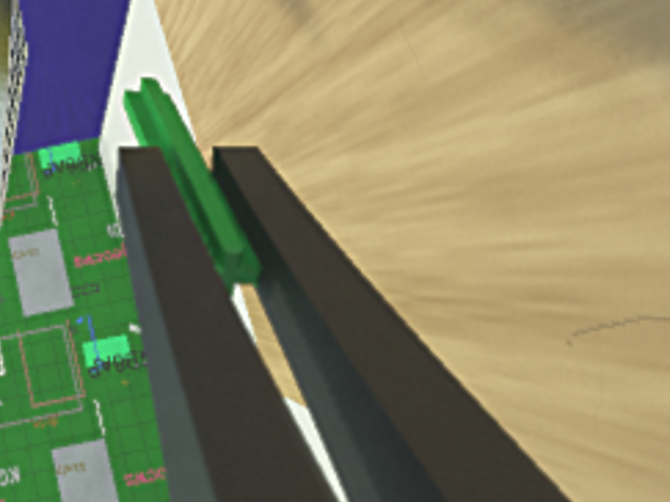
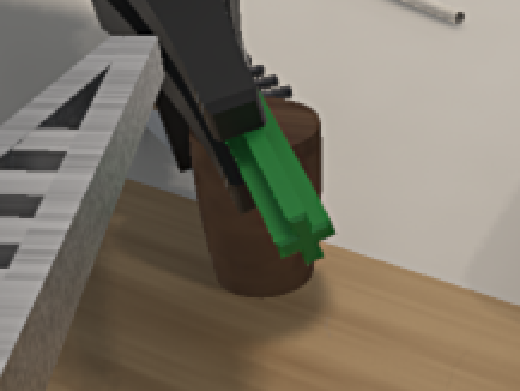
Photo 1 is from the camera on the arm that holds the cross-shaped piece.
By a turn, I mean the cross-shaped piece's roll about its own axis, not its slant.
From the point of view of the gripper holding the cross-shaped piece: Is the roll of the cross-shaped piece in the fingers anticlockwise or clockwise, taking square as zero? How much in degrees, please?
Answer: 5° clockwise

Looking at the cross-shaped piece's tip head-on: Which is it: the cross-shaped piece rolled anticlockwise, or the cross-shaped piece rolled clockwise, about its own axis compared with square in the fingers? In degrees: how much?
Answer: 5° anticlockwise
